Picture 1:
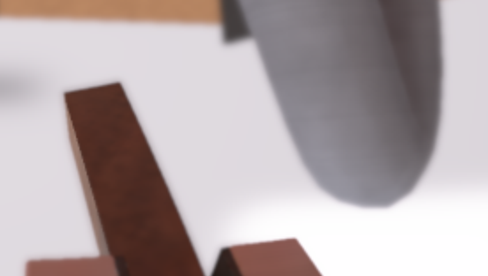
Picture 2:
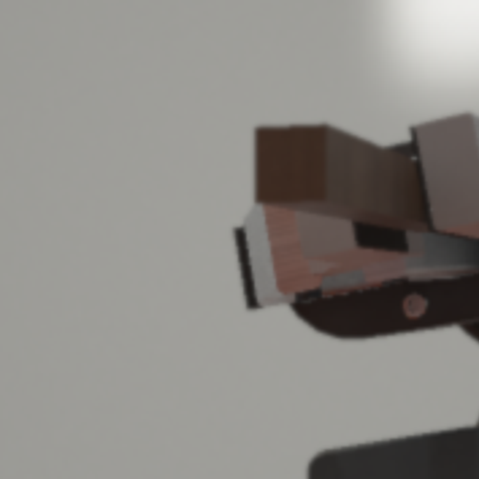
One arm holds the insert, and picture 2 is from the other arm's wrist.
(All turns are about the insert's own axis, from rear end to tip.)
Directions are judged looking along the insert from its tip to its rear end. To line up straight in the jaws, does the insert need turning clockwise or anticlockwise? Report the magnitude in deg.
11° anticlockwise
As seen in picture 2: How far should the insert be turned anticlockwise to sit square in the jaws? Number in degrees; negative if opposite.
11
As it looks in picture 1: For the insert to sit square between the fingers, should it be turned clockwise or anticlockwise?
Clockwise
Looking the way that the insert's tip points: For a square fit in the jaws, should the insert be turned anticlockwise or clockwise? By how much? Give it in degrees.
11° clockwise
